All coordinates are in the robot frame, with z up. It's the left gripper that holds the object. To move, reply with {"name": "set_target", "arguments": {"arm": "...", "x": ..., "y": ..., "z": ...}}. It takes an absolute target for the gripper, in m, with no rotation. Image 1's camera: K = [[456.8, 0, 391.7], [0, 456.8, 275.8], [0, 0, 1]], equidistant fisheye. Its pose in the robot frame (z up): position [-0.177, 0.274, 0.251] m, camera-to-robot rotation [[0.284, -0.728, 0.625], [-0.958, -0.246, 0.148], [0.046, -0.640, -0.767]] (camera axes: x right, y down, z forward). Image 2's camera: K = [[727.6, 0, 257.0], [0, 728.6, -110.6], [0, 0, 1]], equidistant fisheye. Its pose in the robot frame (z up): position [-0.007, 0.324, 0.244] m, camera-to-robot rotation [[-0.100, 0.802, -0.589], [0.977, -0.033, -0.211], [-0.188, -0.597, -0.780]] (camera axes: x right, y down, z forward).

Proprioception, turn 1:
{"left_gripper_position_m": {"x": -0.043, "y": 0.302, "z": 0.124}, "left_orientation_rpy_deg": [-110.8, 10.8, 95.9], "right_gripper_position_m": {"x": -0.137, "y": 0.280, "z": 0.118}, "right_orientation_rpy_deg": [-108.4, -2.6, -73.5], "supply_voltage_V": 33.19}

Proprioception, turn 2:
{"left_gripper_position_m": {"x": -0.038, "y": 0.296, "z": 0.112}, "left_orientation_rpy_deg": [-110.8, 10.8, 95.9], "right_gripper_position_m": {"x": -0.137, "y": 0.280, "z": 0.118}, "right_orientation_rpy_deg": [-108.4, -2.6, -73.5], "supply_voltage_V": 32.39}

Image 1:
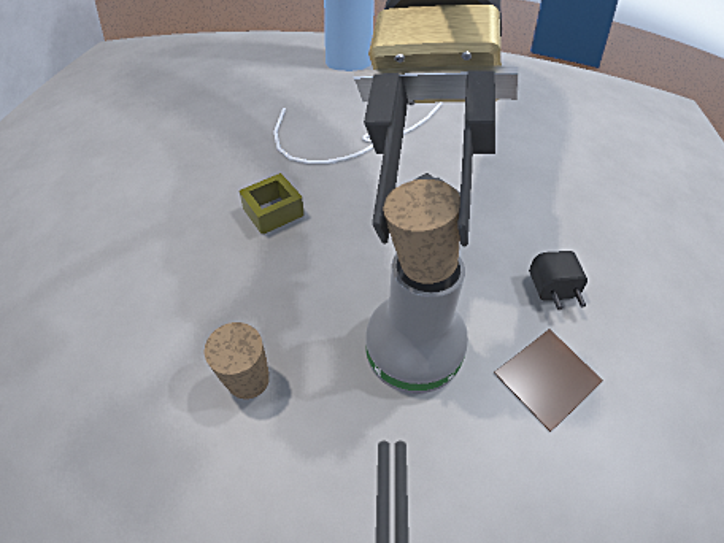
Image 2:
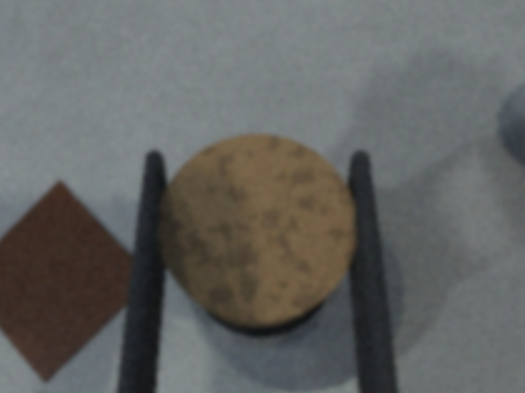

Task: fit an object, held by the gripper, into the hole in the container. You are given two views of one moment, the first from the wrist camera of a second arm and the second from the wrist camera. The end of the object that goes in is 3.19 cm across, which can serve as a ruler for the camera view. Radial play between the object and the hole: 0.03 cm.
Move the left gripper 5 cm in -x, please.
{"name": "set_target", "arguments": {"arm": "left", "x": -0.088, "y": 0.296, "z": 0.112}}
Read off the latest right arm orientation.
[-108.4, -2.6, -73.5]
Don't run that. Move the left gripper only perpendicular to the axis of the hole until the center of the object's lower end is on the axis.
{"name": "set_target", "arguments": {"arm": "left", "x": -0.038, "y": 0.296, "z": 0.112}}
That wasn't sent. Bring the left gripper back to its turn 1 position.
{"name": "set_target", "arguments": {"arm": "left", "x": -0.043, "y": 0.302, "z": 0.124}}
